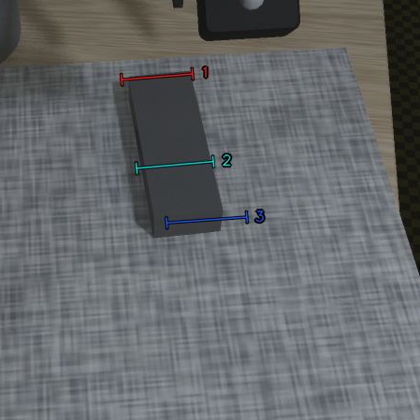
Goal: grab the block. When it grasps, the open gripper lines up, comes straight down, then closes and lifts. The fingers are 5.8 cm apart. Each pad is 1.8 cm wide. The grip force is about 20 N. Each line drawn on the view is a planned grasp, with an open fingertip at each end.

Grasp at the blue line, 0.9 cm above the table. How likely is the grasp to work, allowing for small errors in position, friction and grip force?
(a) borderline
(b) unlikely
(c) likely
b
